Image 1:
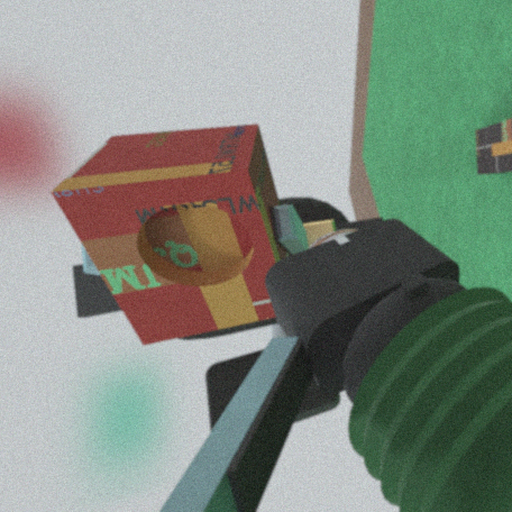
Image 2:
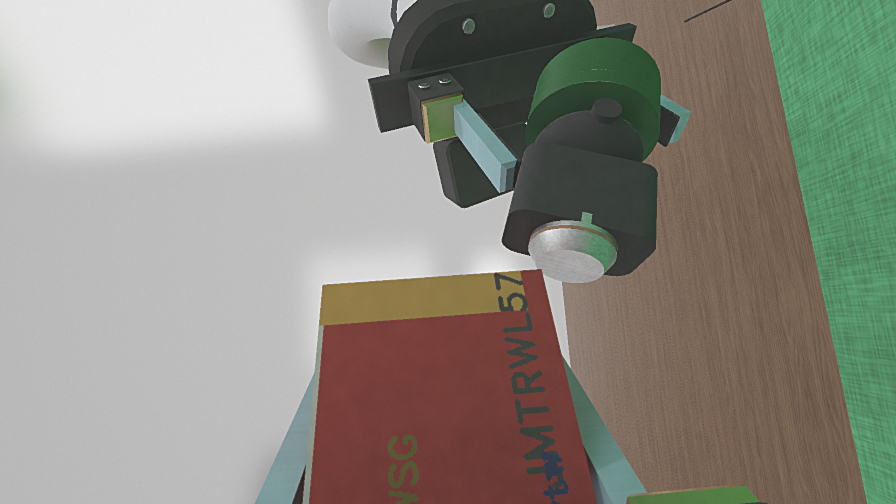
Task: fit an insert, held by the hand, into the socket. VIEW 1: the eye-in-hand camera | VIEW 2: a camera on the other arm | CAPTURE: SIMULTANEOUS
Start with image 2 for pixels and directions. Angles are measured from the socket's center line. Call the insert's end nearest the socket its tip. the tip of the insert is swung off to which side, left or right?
left

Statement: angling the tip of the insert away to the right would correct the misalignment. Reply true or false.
true

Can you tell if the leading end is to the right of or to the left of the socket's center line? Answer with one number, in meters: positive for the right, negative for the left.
0.033

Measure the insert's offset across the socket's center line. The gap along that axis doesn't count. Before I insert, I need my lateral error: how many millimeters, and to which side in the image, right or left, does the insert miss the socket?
33 mm, right
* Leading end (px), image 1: (333, 260)
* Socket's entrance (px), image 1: (198, 247)
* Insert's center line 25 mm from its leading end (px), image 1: (382, 311)
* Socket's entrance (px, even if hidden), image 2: (447, 326)
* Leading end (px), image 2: (568, 267)
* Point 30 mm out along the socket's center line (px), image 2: (438, 226)
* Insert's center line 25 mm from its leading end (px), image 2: (579, 193)
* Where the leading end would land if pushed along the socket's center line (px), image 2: (580, 311)
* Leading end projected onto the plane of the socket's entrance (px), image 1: (330, 236)
